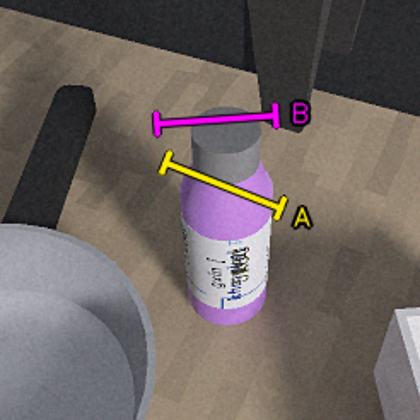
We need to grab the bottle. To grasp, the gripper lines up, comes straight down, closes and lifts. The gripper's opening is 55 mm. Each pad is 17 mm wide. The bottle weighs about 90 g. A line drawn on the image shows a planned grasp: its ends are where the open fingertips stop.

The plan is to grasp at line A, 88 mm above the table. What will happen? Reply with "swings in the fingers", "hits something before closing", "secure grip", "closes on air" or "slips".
secure grip
